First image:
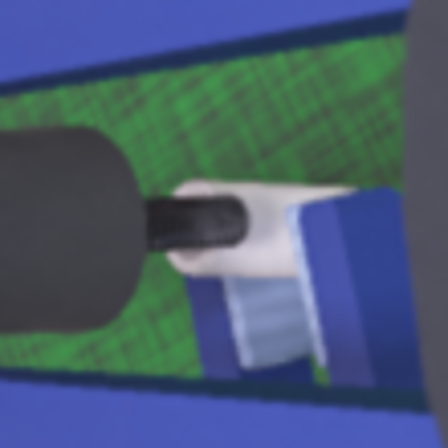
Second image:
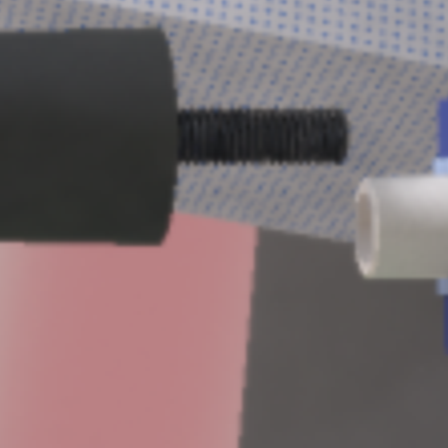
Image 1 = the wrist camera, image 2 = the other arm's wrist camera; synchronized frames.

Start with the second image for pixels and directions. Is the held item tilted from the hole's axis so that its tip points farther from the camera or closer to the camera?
farther

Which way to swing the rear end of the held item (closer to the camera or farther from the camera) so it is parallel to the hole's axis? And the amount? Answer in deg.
5 deg farther

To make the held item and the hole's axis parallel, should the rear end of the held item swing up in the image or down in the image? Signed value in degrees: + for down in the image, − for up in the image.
1

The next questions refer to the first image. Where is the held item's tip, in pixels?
(232, 220)

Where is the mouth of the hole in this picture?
(190, 227)

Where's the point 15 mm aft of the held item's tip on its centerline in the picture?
(109, 226)

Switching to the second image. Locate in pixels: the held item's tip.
(341, 136)

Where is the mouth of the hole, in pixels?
(363, 228)

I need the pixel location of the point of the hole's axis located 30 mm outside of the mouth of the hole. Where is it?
(67, 235)

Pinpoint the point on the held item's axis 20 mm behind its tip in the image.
(146, 136)

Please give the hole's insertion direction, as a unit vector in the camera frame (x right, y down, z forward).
[1.00, -0.02, 0.06]

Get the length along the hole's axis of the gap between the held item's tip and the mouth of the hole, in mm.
2.1

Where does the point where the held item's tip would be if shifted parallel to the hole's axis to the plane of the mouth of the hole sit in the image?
(362, 135)

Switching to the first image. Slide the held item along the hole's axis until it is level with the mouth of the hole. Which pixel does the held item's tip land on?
(249, 221)

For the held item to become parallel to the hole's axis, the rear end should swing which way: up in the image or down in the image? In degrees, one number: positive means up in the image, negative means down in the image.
5

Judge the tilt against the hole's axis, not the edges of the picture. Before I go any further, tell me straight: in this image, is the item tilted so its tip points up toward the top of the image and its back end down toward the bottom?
Yes
